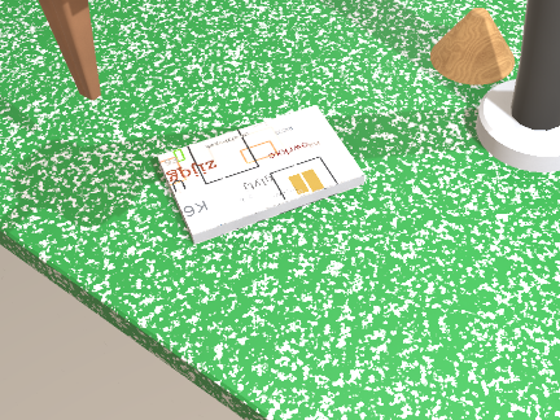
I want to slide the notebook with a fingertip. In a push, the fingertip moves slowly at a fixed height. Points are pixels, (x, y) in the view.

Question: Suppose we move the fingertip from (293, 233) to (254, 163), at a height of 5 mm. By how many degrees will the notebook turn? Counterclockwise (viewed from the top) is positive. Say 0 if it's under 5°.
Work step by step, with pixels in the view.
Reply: In the view, it goes mostly up.
The center of mass is at (259, 169).
The push's line passes through the center of mass.
Pushing up, through the center of mass, slides it with almost no turn.
Answer: 0
